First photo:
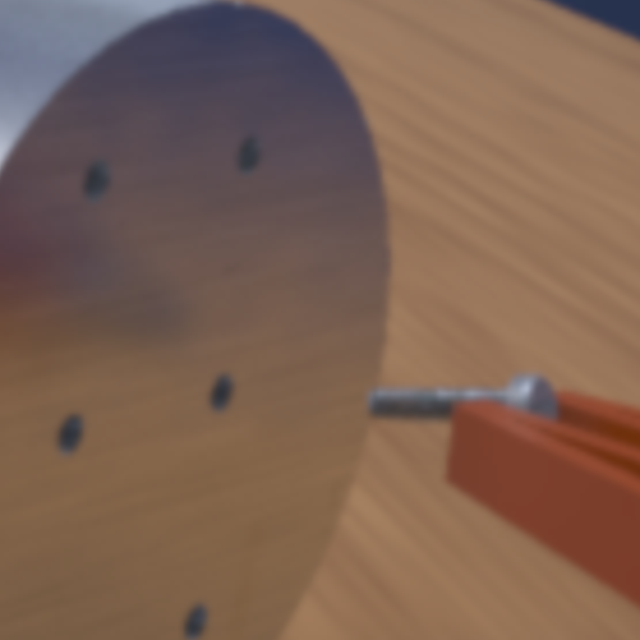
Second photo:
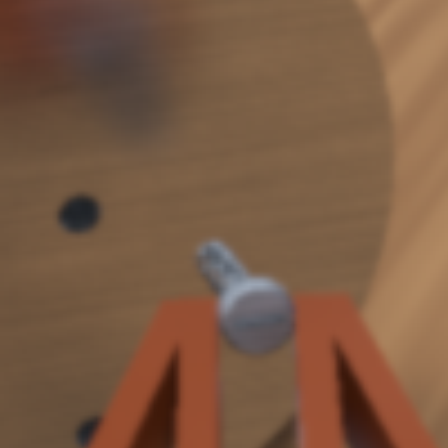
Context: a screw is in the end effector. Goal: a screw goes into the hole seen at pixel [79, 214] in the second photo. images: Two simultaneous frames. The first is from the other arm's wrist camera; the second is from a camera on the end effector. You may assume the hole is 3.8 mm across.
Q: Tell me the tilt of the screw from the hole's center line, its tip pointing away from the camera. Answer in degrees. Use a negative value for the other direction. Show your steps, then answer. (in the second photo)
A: If it were straight, the screw would be seen about 33° from end-on
It's seen about 19° from end-on
Its tail end leans 33 - 19 = 14° nearer to the camera, so its tip points further from the camera
=> 14
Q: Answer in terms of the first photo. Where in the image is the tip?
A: [376, 404]
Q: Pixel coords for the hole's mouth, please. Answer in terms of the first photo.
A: [221, 393]
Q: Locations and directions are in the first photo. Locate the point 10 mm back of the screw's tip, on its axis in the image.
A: [467, 405]
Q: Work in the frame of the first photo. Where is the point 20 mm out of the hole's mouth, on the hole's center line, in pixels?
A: [404, 450]
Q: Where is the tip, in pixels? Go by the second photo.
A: [213, 258]
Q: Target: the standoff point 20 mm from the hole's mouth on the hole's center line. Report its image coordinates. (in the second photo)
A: [133, 336]
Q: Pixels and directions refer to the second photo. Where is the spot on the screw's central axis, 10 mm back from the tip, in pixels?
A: [238, 292]
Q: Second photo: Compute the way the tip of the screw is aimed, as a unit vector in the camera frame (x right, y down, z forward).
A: [-0.26, -0.26, 0.93]
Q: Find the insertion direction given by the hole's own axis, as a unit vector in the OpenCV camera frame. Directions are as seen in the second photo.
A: [-0.32, -0.48, 0.82]
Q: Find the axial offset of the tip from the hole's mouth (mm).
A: 11.5 mm
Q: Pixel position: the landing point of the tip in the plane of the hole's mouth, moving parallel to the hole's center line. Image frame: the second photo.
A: [178, 193]
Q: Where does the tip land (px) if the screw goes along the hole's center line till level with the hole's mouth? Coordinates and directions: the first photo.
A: [275, 373]
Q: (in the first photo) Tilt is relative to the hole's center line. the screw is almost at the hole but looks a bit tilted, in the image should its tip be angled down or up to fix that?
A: its tip should be angled up.
